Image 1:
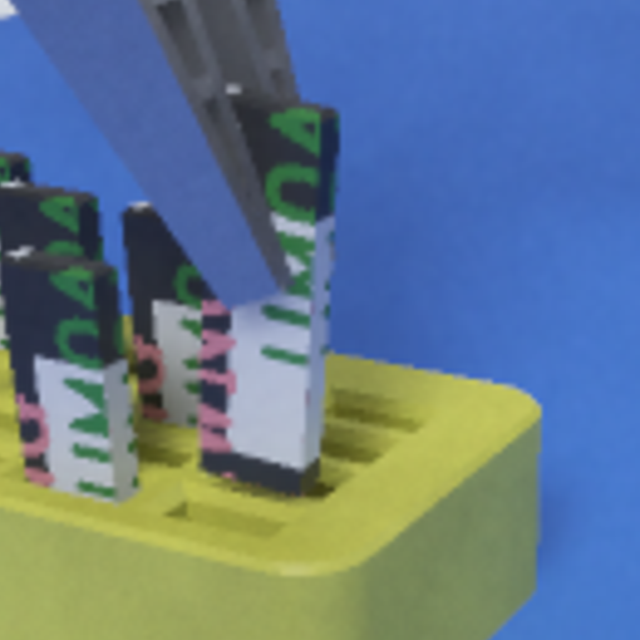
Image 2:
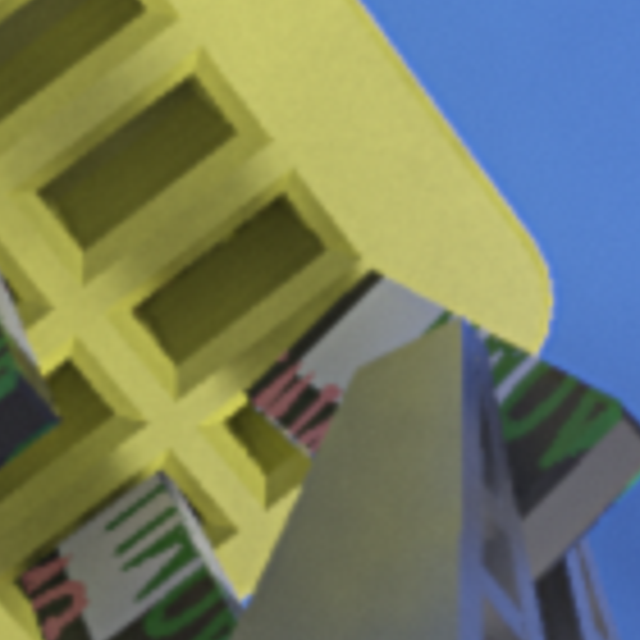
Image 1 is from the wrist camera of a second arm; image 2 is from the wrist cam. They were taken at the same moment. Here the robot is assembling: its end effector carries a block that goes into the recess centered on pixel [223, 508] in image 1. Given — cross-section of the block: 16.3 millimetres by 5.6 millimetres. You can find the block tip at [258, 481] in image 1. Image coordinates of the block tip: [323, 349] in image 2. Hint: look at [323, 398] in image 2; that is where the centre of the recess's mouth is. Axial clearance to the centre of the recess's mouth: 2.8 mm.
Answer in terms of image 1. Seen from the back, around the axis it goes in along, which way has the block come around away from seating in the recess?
Counterclockwise
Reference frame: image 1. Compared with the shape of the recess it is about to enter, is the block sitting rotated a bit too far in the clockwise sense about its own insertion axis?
No
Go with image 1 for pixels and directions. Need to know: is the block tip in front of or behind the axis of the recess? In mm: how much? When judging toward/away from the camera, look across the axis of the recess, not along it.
behind, 2.5 mm
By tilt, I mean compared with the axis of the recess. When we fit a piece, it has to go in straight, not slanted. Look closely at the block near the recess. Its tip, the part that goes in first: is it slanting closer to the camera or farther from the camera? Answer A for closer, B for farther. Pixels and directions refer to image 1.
B
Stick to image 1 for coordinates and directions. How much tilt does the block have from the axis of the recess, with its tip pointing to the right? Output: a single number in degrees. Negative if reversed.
-5
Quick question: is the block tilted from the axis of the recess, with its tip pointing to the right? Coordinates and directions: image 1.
no
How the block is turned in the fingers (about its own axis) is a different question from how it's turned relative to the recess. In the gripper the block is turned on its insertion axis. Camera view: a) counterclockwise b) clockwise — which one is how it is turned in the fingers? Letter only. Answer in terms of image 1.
a
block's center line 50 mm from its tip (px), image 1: [272, 128]
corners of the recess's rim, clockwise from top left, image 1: [156, 506], [185, 487], [290, 511], [262, 531]
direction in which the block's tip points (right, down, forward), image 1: [-0.11, 0.86, 0.50]
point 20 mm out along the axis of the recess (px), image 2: [383, 471]
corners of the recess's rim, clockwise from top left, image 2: [224, 429], [376, 310], [420, 366], [270, 484]
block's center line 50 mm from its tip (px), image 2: [544, 497]
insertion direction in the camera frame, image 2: [-0.31, -0.05, 0.95]
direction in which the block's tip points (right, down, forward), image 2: [-0.36, 0.03, 0.93]
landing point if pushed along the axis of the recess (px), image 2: [315, 340]
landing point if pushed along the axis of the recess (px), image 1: [259, 499]
